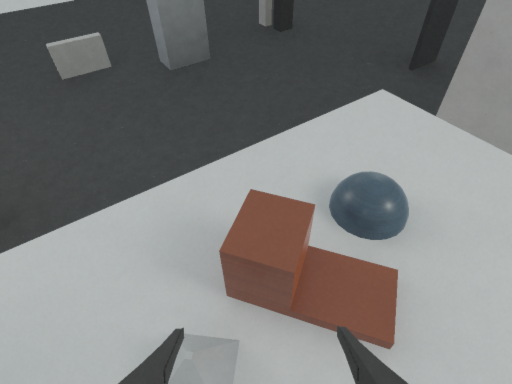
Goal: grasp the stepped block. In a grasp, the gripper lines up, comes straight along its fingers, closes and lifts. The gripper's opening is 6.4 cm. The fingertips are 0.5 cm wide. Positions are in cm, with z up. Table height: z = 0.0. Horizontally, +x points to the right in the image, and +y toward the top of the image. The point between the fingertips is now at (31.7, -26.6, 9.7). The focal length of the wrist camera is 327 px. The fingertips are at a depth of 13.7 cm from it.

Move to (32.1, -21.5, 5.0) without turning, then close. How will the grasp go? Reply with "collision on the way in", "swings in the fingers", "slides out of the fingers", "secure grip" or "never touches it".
slides out of the fingers

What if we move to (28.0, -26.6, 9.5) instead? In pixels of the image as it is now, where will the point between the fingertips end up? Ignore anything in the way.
(173, 333)

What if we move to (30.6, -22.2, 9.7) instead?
(239, 244)

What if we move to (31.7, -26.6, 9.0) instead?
(260, 337)

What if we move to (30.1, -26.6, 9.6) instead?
(223, 332)

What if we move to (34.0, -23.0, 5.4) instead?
(299, 297)
